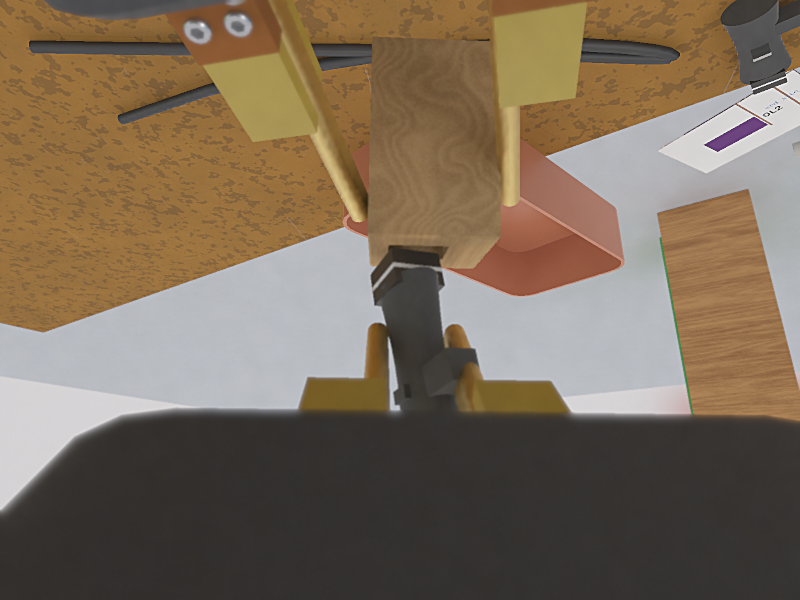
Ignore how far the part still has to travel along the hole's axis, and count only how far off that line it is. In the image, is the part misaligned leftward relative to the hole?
Yes

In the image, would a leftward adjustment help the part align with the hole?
No

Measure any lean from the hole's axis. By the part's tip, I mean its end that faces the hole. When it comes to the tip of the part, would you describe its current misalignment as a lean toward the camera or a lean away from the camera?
Away

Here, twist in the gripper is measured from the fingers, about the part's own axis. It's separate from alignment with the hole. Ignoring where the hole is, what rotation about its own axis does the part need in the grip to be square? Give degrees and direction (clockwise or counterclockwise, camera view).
22.9° counterclockwise

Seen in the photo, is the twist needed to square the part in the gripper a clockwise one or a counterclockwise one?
It's a counterclockwise twist.

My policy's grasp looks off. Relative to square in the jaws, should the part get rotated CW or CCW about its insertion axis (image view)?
CCW

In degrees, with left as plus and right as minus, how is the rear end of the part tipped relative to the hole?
-9.3°

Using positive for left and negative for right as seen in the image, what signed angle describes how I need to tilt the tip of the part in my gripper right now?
-9.3°

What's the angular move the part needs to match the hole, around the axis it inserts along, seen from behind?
24.3 degrees counterclockwise

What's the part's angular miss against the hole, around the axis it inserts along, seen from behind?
24.3 degrees clockwise

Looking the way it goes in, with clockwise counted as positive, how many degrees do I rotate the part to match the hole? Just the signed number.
-24.3
